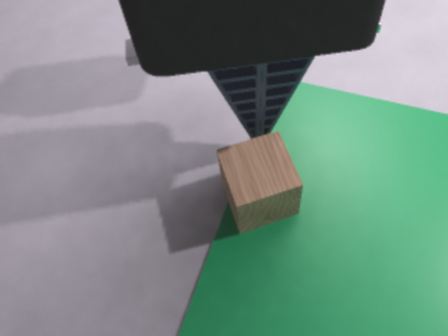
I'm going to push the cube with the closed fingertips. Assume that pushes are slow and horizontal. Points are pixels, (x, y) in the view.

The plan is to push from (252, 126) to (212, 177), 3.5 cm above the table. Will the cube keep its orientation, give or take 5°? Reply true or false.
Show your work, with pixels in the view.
In the view, it goes mostly down.
The center of mass is at (259, 182). Projected to the push's height, it's at (258, 171).
The push's line passes left of the center of mass.
Pushing down, left of the center of mass, turns it counterclockwise.
Answer: false
